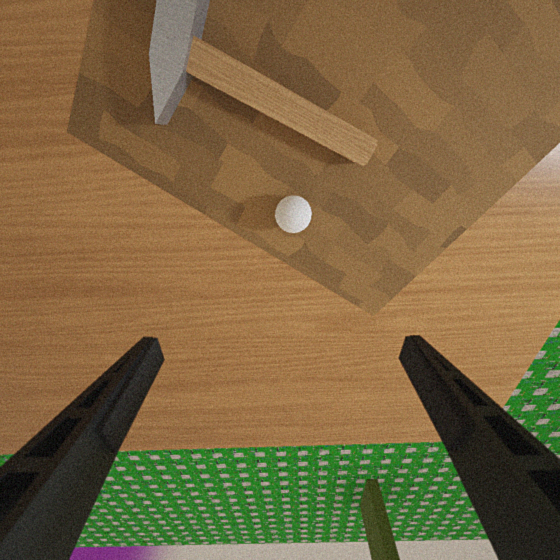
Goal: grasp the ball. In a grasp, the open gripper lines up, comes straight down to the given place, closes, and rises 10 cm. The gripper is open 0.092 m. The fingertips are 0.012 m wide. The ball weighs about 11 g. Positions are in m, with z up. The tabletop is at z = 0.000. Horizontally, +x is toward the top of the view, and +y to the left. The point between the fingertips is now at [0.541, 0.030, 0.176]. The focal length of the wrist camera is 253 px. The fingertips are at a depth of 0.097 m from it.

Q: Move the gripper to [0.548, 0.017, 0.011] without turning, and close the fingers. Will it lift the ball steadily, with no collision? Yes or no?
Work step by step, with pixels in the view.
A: Open fingertips: [244, 211] and [343, 210]
Their height above the table: 0.011 m
Way in: clear.
The fingers overlap it by 0.022 m from their tips.
Width at the pads: 0.032 m
Once gripped, the pads press on it head-on.
Weight: about 11 g
Center of mass: [293, 214], 0.001 m horizontally from the middle of where it's gripped
The pads can hold that.
Answer: Yes
